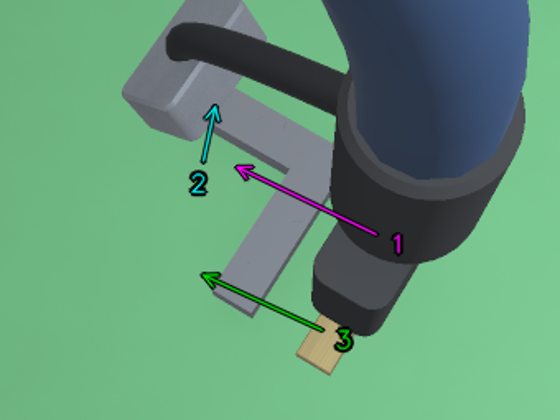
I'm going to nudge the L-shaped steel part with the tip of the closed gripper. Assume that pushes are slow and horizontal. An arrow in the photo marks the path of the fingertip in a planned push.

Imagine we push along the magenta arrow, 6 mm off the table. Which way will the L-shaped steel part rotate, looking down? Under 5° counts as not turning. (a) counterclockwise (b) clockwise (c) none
c
